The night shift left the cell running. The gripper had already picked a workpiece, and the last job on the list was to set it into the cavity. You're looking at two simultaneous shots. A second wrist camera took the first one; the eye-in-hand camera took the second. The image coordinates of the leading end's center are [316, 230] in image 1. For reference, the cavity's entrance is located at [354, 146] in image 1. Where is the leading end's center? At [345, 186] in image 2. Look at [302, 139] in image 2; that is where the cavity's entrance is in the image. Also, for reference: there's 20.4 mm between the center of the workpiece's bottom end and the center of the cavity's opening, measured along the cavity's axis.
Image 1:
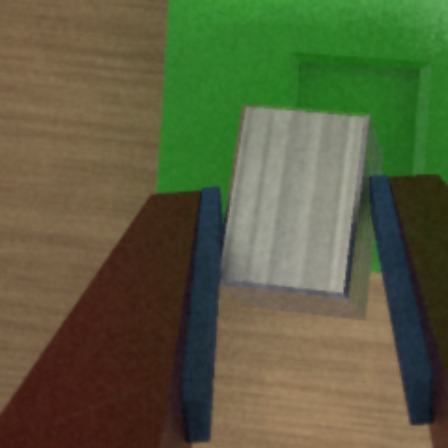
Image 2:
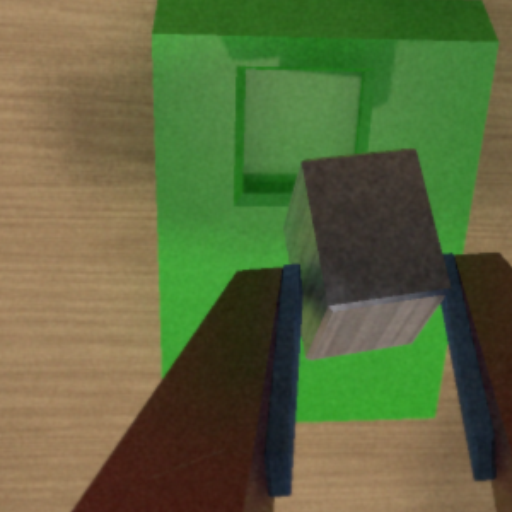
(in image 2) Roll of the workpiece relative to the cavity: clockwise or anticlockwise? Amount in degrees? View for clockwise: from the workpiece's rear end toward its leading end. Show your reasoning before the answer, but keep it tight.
Across its leading end, its midline runs from [295, 192] to [395, 180]
Matched to the cavity, that would run from [294, 192] to [395, 180]
So it's rolled about 1° clockwise
=> 1° clockwise
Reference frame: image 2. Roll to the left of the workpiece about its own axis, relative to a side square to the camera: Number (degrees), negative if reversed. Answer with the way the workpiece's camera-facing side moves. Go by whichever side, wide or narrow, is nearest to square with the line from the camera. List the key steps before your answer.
Across its leading end, its midline runs from [295, 192] to [395, 180]
Square to the camera, that would run from [295, 197] to [396, 175]
So it's rolled about 14° to the right
=> -14
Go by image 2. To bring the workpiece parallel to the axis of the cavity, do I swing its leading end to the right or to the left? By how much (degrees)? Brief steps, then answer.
Leading end at [345, 186]
20 mm back along its center line: [375, 327]
If it were straight, that would be at [358, 289]
The difference has a component of 14.9 px to the right
At about 8.03 px/mm, that's 14.9 / 8.03 = 1.9 mm
Its rear end leans asin(1.9 / 20) = 5° that way, so its leading end points to the left
=> 5° right
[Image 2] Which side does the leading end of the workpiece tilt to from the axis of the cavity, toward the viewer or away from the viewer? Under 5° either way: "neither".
toward
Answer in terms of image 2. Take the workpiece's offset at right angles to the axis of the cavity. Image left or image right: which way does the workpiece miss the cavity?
Image right
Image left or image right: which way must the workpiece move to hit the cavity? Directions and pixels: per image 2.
Image left
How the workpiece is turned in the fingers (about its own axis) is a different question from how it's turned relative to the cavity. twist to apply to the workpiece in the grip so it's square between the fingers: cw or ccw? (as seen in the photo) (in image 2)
ccw
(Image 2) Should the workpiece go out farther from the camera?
Yes
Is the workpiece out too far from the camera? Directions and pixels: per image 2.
No
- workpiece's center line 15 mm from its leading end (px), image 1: [299, 205]
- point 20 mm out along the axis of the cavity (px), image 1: [356, 180]
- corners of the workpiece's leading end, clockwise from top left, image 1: [275, 150], [378, 160], [361, 316], [252, 303]
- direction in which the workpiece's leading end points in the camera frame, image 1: [0.13, 0.42, 0.90]
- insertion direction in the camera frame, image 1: [0.01, -0.05, 1.00]
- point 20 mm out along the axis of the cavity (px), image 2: [308, 222]
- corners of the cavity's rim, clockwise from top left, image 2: [246, 74], [365, 76], [354, 199], [242, 199]
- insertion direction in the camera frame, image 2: [-0.12, -0.51, 0.85]
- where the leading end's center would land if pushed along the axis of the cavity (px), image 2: [335, 104]
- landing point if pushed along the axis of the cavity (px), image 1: [319, 190]
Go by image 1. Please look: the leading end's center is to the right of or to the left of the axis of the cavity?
left
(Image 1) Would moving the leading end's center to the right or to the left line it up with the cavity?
right
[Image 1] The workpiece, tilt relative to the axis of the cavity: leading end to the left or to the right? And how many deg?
7° right
